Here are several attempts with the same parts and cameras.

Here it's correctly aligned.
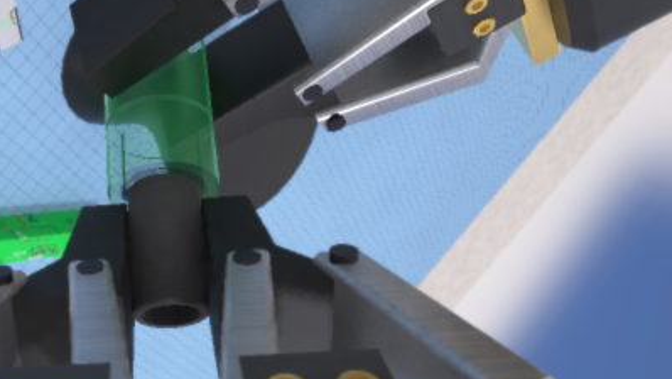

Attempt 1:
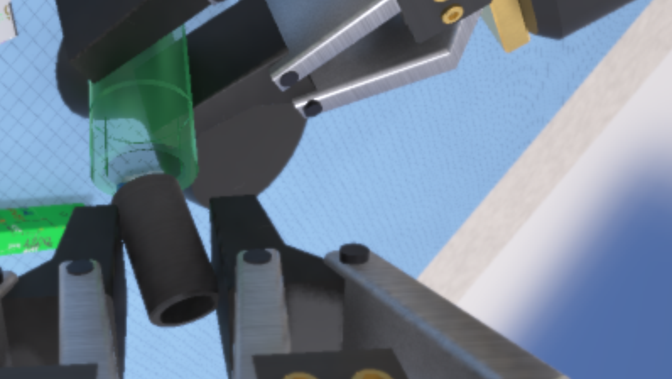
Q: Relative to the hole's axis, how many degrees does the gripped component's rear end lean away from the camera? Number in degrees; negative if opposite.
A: -2.2
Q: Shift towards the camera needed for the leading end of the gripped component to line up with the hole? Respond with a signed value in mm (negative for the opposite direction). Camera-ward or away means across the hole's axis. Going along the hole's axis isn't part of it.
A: -3
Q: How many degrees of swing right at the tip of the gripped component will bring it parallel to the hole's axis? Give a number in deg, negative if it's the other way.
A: 14.6

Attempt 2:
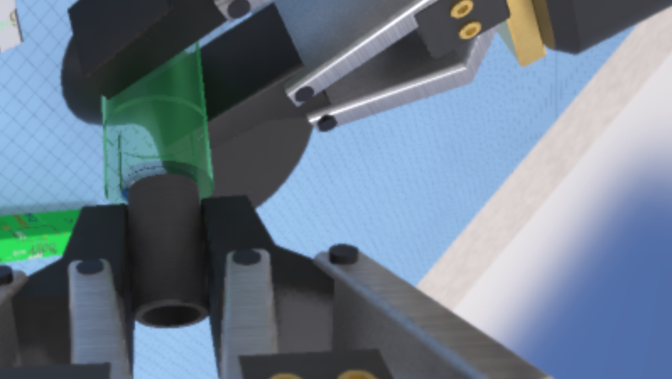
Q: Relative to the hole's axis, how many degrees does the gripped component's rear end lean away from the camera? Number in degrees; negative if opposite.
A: 0.3
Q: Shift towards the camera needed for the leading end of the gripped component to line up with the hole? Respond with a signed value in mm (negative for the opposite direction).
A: -4
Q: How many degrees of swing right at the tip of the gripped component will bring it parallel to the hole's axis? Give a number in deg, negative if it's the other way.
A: 0.2

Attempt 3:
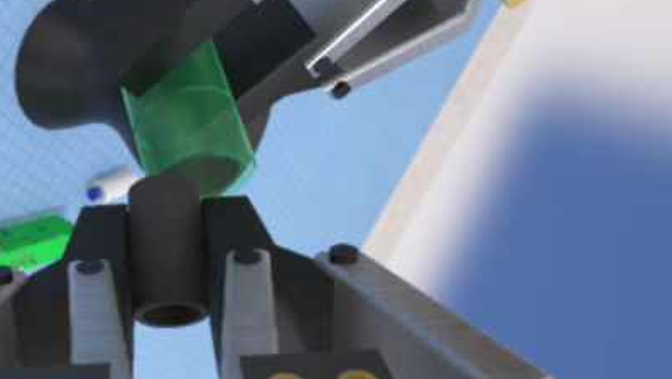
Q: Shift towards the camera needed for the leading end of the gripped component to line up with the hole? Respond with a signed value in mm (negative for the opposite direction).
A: -5
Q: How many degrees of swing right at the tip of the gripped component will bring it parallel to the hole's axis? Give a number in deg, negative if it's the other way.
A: -10.3

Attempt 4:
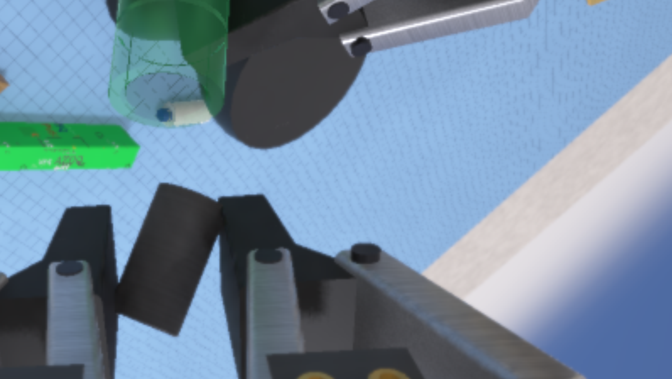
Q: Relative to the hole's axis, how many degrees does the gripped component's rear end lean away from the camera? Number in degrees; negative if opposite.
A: 13.7
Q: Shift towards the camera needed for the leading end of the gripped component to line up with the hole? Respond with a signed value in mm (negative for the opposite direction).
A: 8
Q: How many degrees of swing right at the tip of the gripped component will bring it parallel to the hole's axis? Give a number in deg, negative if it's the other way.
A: -17.4

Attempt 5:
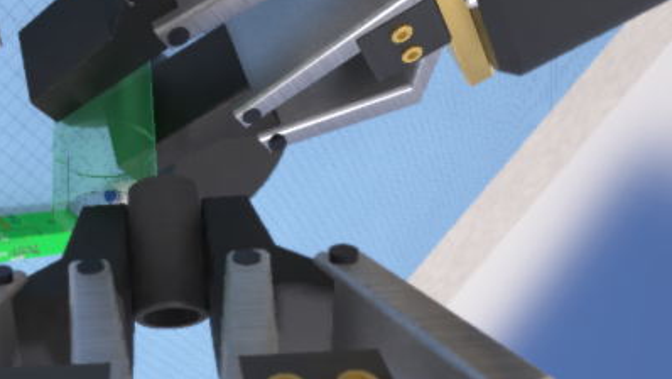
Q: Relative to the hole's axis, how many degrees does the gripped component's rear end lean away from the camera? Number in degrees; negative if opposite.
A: 1.3
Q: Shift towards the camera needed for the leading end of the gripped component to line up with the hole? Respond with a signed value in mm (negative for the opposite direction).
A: -8
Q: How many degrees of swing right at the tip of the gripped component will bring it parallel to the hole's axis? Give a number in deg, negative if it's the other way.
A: 0.1

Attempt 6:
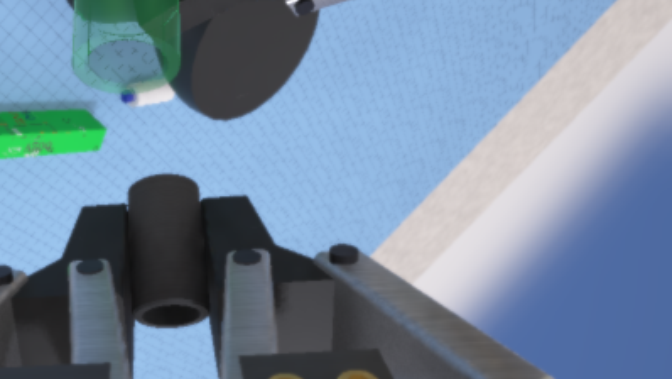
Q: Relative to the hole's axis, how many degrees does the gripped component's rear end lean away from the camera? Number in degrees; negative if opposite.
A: -6.6
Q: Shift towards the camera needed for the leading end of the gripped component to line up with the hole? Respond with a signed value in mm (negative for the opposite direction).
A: 6
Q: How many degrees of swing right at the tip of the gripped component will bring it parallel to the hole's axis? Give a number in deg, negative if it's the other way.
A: 2.5

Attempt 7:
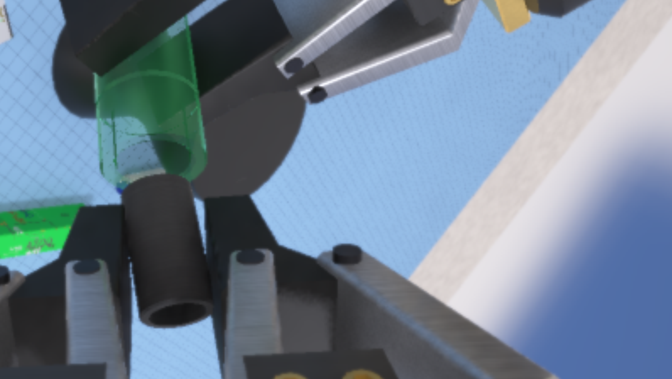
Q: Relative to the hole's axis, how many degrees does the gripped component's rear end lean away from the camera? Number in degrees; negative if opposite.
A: 0.0
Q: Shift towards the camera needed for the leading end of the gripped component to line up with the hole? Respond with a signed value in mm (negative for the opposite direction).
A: -2
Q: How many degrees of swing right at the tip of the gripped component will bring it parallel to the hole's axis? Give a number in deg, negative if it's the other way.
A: 4.0
